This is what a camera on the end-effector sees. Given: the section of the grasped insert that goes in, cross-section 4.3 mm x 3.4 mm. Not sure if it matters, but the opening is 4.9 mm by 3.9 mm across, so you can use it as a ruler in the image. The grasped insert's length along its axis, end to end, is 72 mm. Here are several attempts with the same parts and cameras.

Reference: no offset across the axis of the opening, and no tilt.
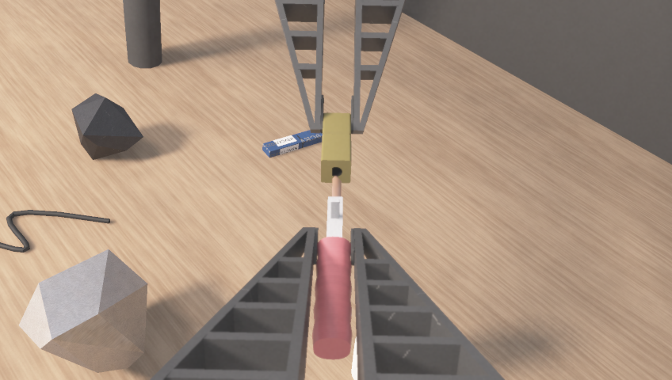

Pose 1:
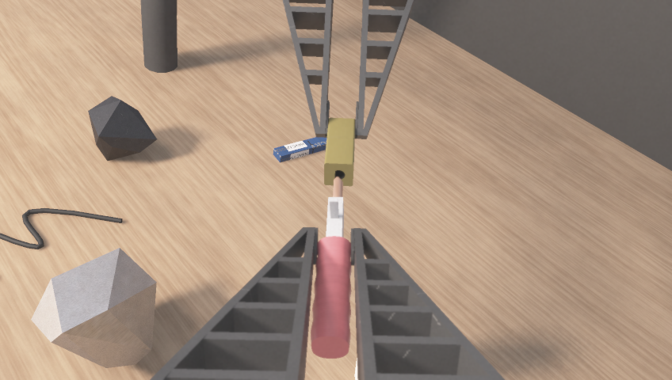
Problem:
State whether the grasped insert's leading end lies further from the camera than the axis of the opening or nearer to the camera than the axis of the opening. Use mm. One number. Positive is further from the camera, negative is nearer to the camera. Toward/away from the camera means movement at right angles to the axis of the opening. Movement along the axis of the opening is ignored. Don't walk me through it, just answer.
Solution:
-4.5

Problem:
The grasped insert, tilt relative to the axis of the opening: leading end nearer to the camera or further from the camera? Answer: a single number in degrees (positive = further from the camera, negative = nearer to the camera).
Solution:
0

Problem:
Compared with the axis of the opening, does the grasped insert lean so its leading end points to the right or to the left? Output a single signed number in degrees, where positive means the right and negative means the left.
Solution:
-1

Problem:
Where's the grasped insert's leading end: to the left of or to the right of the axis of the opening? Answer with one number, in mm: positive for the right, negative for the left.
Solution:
-0.4

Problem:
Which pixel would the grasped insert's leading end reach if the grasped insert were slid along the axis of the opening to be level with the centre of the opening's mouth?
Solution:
(338, 166)

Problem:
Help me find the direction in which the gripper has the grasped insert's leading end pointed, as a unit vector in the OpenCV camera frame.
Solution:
[0.03, -0.67, 0.74]

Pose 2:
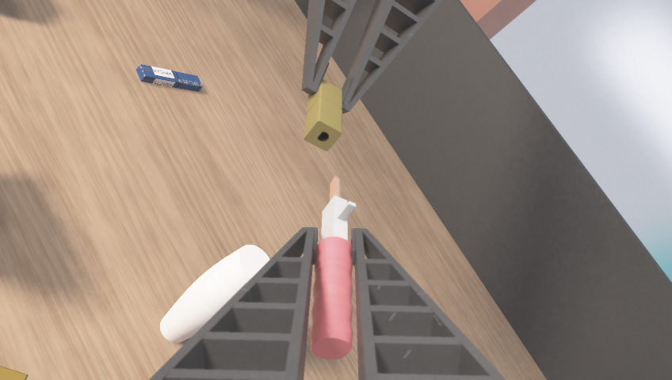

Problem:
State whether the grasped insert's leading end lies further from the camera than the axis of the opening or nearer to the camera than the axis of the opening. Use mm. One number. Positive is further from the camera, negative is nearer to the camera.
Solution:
4.0

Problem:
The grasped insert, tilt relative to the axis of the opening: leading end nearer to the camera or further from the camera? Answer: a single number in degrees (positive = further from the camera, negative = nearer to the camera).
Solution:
0

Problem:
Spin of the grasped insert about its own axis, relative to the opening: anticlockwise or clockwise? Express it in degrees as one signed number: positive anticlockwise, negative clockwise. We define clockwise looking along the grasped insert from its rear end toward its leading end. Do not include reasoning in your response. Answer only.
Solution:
5

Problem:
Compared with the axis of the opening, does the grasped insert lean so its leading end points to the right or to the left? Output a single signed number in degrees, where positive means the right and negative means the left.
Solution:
0

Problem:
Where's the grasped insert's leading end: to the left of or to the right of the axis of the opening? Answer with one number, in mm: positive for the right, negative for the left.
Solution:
5.4

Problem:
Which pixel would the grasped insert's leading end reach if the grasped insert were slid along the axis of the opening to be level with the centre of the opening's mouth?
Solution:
(336, 144)

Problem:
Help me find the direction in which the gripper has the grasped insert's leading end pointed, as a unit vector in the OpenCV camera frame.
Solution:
[0.01, -0.68, 0.73]

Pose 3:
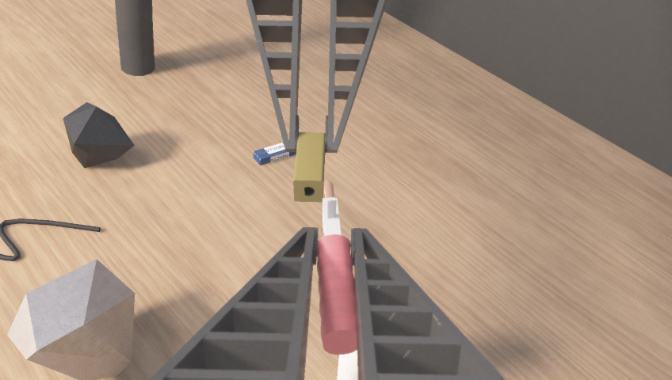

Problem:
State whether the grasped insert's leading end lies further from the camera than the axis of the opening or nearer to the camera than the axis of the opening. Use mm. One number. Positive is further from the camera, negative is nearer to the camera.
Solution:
-7.6

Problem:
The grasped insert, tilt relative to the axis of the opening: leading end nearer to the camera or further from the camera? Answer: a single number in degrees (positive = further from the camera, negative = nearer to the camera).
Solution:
4

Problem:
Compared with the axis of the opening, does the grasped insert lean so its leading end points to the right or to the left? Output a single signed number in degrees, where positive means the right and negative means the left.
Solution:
-4

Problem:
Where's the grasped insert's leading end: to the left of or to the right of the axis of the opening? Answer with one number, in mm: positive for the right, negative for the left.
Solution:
7.0

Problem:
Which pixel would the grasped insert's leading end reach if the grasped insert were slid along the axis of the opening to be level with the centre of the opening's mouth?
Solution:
(327, 177)

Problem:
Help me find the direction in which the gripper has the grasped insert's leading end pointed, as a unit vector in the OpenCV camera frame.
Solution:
[-0.07, -0.63, 0.77]

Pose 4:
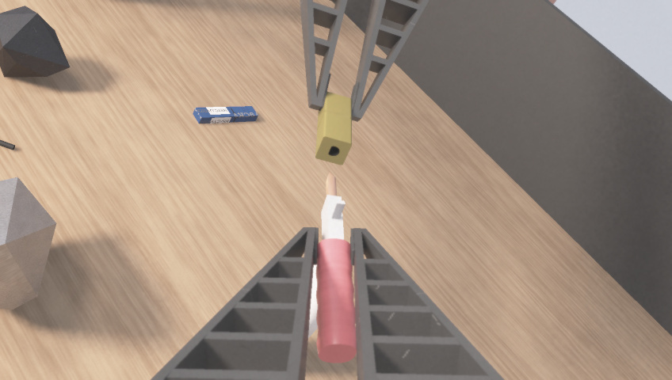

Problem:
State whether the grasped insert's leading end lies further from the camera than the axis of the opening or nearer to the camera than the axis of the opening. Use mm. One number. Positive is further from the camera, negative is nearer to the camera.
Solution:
3.2

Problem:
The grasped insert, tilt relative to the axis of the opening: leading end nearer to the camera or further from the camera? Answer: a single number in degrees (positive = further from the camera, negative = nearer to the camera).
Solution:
-3

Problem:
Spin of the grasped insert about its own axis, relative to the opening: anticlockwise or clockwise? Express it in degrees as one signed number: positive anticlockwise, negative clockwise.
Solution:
5

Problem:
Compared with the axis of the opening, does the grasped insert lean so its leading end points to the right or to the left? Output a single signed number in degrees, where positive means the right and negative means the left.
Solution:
-3

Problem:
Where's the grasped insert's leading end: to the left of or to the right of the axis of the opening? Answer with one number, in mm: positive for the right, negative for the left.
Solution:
-1.0

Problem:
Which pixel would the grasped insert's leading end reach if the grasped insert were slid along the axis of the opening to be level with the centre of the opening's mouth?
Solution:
(330, 157)

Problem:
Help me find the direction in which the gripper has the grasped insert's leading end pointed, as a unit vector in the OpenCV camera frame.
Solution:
[-0.04, -0.73, 0.69]

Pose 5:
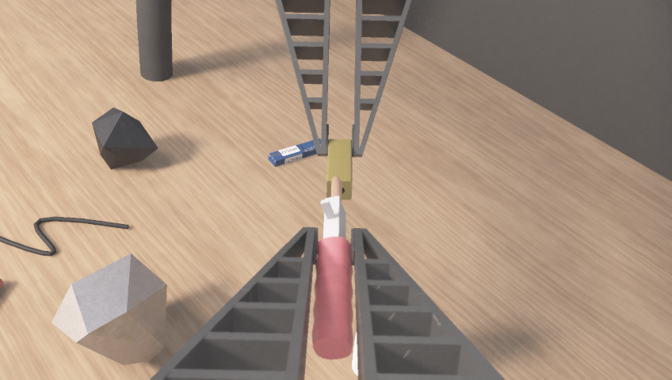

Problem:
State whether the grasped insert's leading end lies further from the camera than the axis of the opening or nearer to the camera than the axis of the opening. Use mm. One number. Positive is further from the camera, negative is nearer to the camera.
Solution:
-31.9

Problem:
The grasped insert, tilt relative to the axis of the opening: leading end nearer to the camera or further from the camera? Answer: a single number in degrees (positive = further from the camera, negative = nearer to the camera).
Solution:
0

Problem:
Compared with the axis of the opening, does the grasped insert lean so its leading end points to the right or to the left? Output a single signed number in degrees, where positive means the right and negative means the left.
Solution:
0

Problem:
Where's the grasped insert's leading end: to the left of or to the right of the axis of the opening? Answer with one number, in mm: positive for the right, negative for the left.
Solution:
-1.4

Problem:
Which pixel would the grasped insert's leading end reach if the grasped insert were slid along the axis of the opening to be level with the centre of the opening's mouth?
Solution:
(337, 133)

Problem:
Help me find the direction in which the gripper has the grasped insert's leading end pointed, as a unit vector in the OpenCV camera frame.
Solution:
[0.01, -0.68, 0.73]

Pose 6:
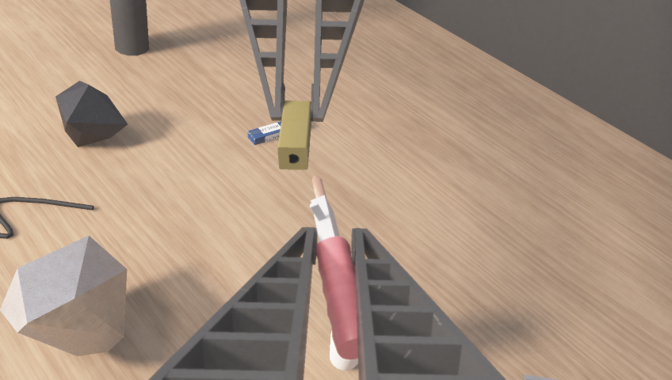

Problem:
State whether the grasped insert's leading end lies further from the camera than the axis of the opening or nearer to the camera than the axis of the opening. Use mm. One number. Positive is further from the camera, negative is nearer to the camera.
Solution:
-1.1

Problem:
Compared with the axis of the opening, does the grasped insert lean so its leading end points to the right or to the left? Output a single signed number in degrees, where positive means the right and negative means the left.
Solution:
-12

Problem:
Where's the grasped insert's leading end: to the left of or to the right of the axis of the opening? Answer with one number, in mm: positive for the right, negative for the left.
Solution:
9.1

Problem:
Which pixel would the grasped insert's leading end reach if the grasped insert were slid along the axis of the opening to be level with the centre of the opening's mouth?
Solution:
(316, 158)

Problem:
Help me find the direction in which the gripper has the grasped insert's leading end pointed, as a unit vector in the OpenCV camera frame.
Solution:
[-0.18, -0.69, 0.70]
